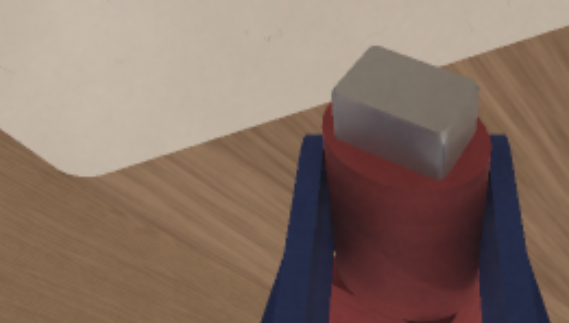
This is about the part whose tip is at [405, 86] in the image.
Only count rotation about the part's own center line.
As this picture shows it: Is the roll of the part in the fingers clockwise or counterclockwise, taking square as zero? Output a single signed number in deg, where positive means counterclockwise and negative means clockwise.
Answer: -28

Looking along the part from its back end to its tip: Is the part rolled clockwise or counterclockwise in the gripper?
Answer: Counterclockwise

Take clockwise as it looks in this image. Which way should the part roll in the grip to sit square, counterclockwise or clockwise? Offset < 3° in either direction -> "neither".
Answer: Counterclockwise

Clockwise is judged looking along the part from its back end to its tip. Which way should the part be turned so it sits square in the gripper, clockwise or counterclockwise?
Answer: Clockwise
